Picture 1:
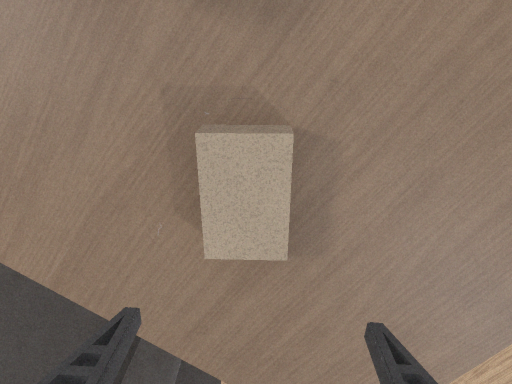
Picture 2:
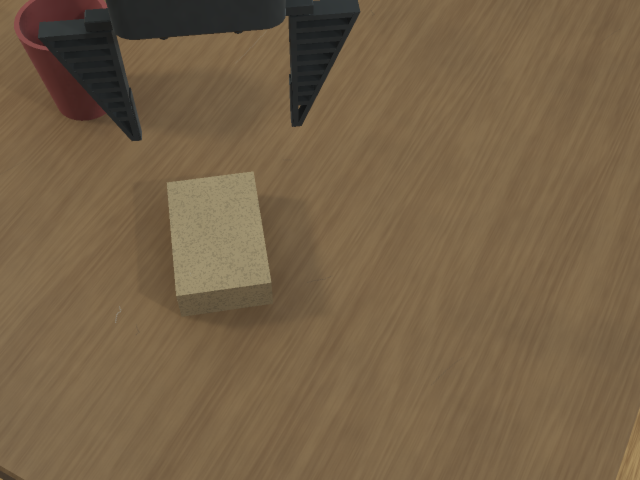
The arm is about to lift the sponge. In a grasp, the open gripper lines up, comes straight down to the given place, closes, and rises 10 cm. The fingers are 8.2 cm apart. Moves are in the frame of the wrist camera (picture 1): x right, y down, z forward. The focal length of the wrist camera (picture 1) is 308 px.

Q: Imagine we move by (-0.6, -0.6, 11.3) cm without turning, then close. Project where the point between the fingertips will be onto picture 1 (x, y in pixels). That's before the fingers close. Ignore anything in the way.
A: (246, 248)

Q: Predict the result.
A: It's held firmly, and lifts cleanly.
